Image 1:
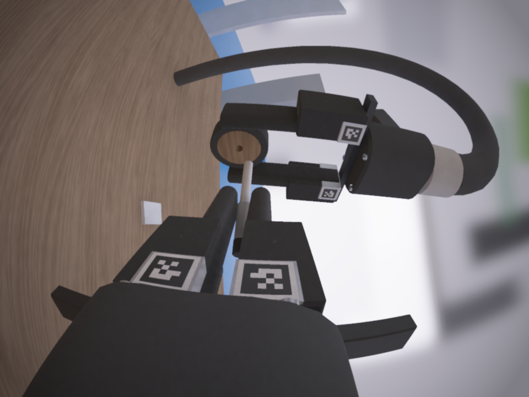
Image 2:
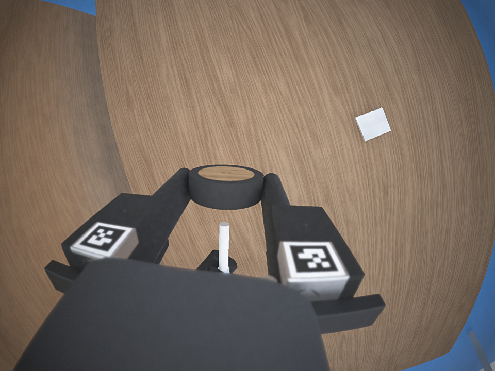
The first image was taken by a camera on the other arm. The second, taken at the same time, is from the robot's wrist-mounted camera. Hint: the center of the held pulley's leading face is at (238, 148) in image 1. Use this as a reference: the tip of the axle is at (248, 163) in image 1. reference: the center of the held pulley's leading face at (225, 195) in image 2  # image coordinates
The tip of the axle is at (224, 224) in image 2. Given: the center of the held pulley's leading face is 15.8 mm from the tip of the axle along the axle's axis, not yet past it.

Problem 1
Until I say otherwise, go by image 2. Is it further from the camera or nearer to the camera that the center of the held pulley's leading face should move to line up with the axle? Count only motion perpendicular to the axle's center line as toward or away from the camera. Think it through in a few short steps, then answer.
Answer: Image 2: leading end at (225, 195), axle at (224, 224)
Image 1: leading end at (238, 148), axle at (248, 163)
Let g be the gap along the axis, d the offset away from image 2's camera, and s the offset to the right in image 2
s ≈ 0.2 mm
In image 2 it looks 18.1 mm out along the axis: 0.88 g + 0.48 d = 18.1
In image 1 it looks -8.8 mm across the axis (right is positive): -1.0 d + 0.01 s = -8.8
Solving: g = 15.8 mm, d = 8.8 mm
So: Nearer
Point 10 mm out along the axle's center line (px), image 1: (249, 154)
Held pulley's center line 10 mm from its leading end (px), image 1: (240, 140)
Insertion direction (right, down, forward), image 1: [-0.03, 0.80, -0.60]
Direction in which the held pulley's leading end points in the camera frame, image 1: [-0.03, 0.80, -0.60]
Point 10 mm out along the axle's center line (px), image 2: (224, 209)
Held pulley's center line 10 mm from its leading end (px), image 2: (226, 180)
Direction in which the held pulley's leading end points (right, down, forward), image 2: [-0.07, 0.95, 0.30]
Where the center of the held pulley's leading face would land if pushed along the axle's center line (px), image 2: (224, 217)
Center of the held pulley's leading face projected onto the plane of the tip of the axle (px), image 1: (236, 162)
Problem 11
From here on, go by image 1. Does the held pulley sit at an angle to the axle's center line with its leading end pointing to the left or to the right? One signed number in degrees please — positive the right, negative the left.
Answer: 0
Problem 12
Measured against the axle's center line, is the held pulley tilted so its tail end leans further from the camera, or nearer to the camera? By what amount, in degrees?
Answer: 0°
